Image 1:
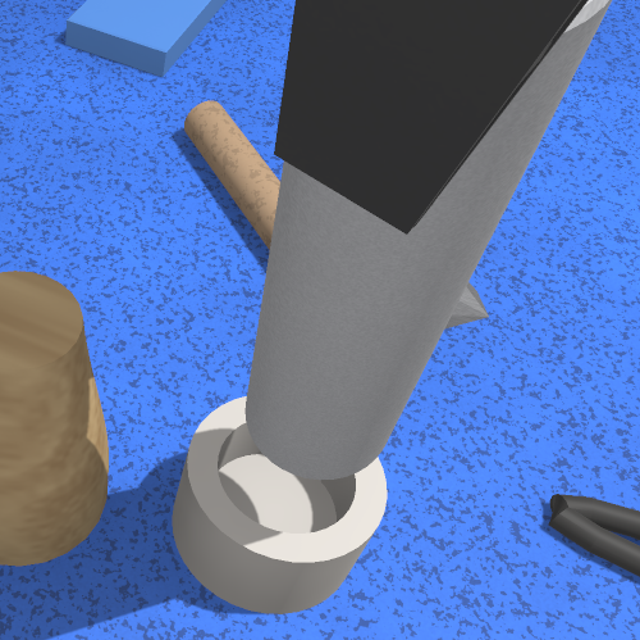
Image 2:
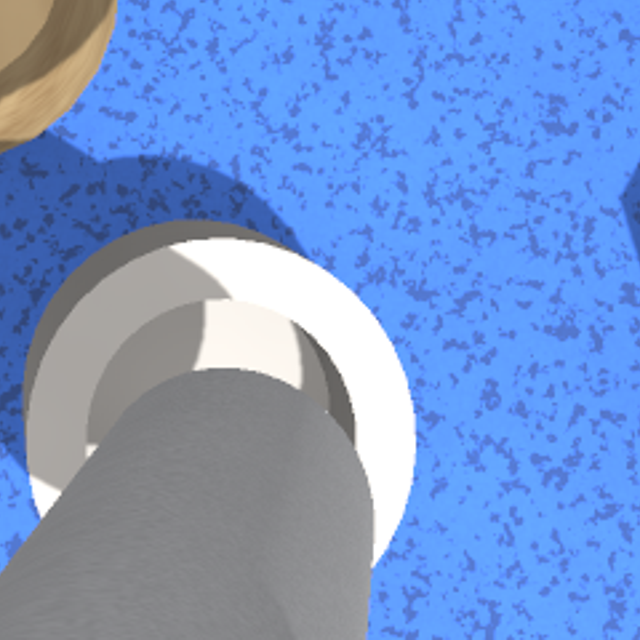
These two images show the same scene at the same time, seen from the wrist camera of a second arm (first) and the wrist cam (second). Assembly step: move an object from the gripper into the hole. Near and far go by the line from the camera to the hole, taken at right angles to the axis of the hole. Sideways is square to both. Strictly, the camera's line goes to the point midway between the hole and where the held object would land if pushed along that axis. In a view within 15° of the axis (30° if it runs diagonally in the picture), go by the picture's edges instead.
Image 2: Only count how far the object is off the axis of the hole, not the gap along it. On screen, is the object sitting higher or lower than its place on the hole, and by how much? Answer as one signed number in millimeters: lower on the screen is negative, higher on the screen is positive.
-2 mm
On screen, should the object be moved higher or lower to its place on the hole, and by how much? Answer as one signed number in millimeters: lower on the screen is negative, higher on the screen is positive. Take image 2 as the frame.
+2 mm
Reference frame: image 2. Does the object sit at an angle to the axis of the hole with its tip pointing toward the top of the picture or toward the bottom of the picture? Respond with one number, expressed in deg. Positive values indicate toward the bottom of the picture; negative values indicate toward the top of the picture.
-1
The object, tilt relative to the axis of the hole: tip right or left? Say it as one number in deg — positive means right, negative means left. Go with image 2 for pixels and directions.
14
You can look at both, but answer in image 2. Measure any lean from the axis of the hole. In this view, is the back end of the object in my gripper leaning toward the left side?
Yes
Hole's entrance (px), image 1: [286, 472]
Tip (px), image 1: [317, 413]
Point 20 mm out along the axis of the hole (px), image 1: [308, 420]
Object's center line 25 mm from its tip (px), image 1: [337, 352]
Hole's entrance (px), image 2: [221, 438]
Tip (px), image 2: [229, 514]
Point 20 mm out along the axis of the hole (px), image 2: [247, 479]
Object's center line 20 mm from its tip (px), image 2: [206, 575]
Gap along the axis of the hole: 27 mm
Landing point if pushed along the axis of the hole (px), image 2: [198, 455]
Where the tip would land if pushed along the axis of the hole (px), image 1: [286, 484]
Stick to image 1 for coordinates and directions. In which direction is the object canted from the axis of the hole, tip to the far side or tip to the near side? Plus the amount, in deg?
13° to the far side
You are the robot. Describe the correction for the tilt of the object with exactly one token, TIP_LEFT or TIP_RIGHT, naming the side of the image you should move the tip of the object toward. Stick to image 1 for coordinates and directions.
TIP_LEFT
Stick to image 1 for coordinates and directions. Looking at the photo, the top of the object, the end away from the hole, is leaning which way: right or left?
left
